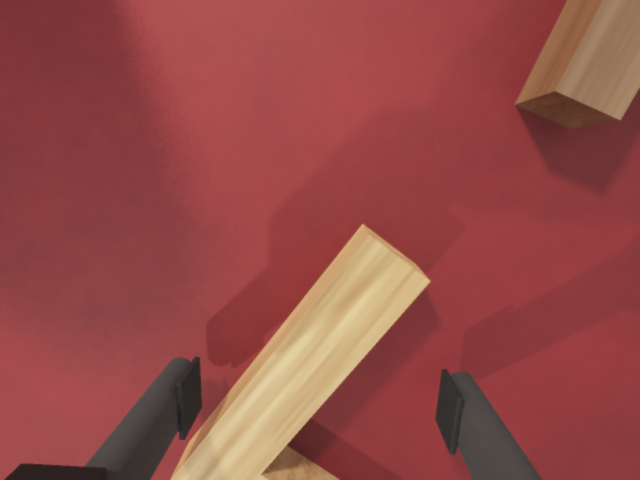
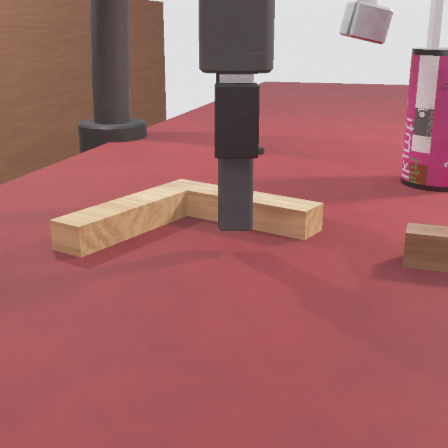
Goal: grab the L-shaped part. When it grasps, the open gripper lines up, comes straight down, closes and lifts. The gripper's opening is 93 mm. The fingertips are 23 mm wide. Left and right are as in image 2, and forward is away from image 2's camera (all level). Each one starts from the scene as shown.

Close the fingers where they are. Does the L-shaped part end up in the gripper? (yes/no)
yes

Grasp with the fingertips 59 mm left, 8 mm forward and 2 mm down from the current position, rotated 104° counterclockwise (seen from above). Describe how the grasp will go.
A finger hits the L-shaped part on the way in.

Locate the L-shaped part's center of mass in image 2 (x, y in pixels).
[187, 211]

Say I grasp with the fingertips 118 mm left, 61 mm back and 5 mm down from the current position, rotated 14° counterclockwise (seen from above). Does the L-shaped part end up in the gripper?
No

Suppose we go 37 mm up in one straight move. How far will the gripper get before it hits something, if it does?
All the way

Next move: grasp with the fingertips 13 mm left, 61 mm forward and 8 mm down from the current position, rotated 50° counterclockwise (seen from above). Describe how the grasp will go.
The fingers miss it, and close on air.

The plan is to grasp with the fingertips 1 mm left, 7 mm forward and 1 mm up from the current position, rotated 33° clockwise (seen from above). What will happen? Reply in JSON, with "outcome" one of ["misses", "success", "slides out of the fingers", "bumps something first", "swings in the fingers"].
{"outcome": "success"}

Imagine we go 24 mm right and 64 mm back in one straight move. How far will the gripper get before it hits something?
About 13 mm

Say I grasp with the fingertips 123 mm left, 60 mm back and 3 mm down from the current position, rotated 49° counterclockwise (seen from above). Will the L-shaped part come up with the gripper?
Yes.

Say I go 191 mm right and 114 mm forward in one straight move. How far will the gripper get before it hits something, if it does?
About 33 mm

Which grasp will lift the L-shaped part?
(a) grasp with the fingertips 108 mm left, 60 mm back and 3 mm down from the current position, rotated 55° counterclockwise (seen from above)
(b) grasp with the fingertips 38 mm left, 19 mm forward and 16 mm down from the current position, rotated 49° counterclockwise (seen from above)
(a)

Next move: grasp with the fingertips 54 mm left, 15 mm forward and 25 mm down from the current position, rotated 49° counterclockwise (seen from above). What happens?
A finger hits the table on the way in.
